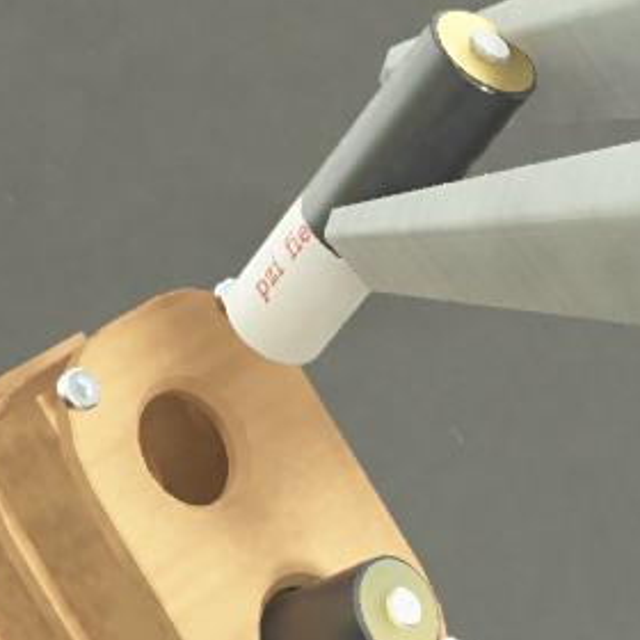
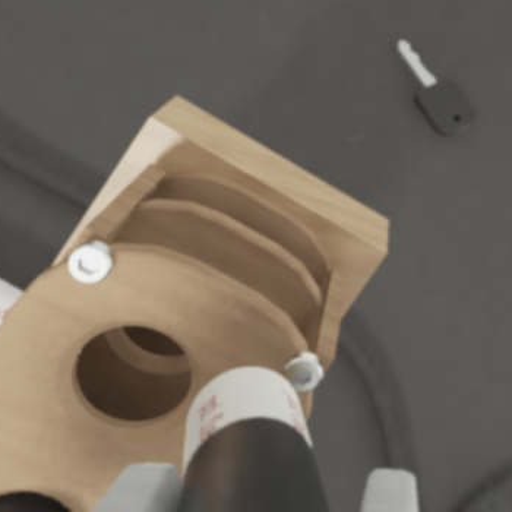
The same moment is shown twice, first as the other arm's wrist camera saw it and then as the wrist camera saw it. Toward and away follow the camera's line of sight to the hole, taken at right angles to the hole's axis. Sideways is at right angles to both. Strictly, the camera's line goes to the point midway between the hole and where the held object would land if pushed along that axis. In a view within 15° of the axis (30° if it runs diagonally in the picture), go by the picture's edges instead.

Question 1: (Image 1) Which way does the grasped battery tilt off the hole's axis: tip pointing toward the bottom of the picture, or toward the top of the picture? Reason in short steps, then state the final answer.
Tip at [272, 323]
50 mm back along its center line: [486, 51]
If it were straight, that would be at [555, 158]
The difference has a component of 128.9 px toward the top of the picture
At about 8.78 px/mm, that's 128.9 / 8.78 = 14.7 mm
Its tail end leans asin(14.7 / 50) = 17° that way, so its tip points toward the bottom of the picture
Answer: Down
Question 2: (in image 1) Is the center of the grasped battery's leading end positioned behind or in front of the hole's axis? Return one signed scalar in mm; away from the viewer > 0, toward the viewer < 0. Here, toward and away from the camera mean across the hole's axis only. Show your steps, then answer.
Image 1: tip at [272, 323], hole at [194, 443]
Image 2: tip at [244, 419], hole at [129, 382]
Let g be the gap along the axis, d the offset away from image 1's camera, and s the offset downward in image 1
s ≈ -8.6 mm
In image 1 it looks 16.4 mm out along the axis: 0.69 g + 0.72 d + 0.02 s = 16.4
In image 2 it looks 15.4 mm across the axis (right is positive): 1.0 d - 0.09 s = 15.4
Solving: g = 8.8 mm, d = 14.6 mm
Answer: 14.6
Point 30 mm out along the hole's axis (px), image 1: [349, 360]
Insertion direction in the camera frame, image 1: [-0.56, 0.37, 0.75]
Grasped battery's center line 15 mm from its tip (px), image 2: [248, 464]
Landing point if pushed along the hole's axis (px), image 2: [255, 385]
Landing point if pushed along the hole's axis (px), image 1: [231, 347]
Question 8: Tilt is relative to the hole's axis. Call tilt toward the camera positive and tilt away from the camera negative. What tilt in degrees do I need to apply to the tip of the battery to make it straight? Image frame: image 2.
+16°
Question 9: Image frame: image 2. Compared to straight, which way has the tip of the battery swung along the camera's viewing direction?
Away from the camera
